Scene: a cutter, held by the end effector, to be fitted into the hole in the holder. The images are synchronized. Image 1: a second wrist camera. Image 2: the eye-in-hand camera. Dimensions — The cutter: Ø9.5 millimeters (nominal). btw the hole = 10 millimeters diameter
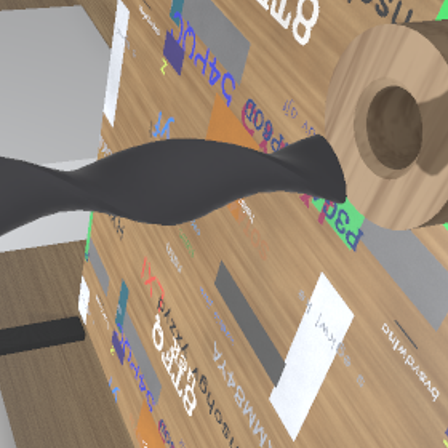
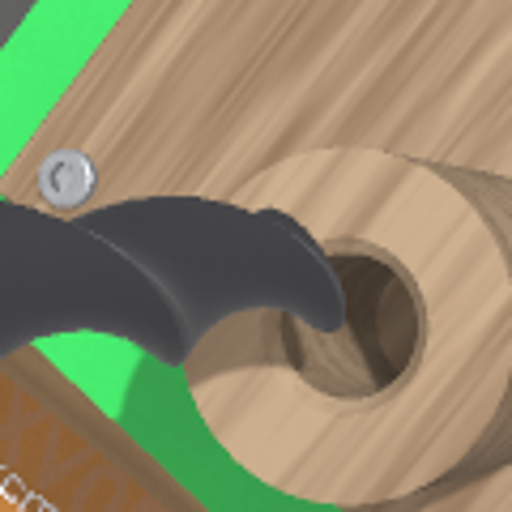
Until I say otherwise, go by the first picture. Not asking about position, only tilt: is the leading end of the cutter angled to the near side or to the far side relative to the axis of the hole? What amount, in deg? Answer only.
1° to the far side

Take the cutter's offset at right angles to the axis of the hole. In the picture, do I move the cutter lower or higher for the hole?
Move it higher in the picture.

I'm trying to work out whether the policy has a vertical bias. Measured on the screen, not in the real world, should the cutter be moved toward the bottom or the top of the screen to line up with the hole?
Top

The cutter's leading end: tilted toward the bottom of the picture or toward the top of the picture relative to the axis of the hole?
Down
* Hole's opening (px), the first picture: (386, 128)
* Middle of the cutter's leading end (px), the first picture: (328, 168)
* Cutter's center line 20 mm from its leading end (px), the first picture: (170, 182)
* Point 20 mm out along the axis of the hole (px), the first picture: (234, 147)
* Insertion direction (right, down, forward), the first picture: [0.96, -0.13, 0.26]
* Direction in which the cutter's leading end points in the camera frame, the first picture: [0.96, -0.09, 0.27]
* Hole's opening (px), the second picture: (343, 326)
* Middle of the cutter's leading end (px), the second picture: (298, 269)
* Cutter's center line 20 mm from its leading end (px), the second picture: (164, 281)
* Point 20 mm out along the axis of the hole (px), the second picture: (226, 331)
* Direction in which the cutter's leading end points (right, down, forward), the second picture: [0.29, -0.05, 0.96]
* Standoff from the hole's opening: 8.2 mm
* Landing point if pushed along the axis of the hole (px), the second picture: (342, 271)
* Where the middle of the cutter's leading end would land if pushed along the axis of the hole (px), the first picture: (388, 160)
